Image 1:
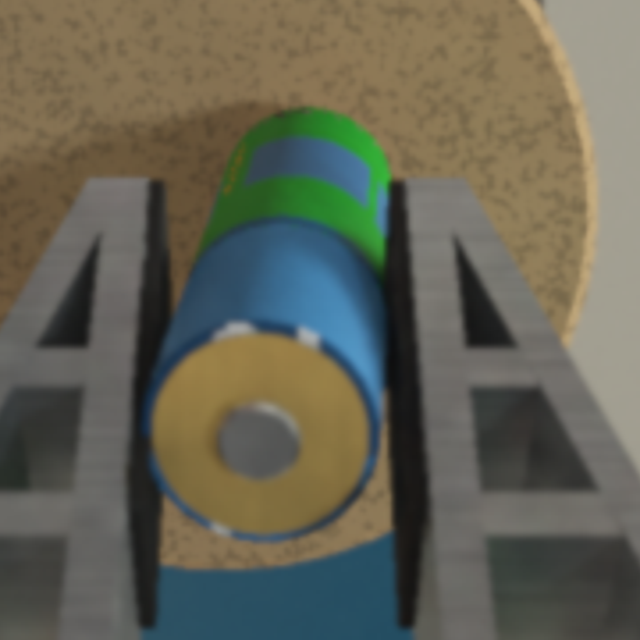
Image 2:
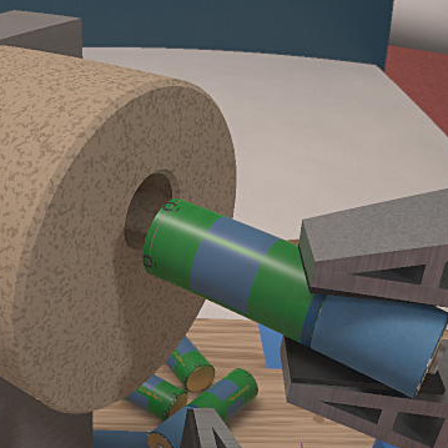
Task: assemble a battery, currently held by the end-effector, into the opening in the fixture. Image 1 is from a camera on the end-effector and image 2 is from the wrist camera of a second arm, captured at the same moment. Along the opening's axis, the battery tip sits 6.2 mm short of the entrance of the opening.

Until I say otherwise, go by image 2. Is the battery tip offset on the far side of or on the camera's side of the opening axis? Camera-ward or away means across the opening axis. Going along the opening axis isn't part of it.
camera's side

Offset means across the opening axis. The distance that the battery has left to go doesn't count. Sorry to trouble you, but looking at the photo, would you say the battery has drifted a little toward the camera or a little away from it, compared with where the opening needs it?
toward

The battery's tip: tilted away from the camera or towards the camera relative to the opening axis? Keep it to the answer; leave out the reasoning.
towards

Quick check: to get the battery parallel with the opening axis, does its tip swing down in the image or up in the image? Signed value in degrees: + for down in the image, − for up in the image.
0

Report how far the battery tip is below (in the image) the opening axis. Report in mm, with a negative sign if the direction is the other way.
3.1

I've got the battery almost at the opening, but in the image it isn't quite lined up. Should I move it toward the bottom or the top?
top

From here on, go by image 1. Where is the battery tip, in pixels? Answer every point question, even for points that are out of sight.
(308, 187)

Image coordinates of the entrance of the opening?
(313, 229)

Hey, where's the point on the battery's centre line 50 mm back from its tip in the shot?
(260, 435)

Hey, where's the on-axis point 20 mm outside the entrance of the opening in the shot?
(310, 294)

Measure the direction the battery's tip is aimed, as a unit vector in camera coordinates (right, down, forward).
[0.07, -0.24, 0.97]

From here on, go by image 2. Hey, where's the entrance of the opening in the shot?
(153, 213)

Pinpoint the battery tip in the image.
(163, 236)

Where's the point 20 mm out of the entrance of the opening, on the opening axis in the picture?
(246, 250)

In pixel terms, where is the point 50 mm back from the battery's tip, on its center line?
(433, 357)

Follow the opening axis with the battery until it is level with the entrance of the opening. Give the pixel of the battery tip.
(135, 225)

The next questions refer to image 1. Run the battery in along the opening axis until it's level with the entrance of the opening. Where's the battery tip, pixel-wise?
(309, 170)

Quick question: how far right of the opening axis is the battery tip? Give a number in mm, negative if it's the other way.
-0.4

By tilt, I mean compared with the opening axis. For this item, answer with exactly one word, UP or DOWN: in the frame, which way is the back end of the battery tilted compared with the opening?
DOWN

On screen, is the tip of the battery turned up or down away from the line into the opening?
up
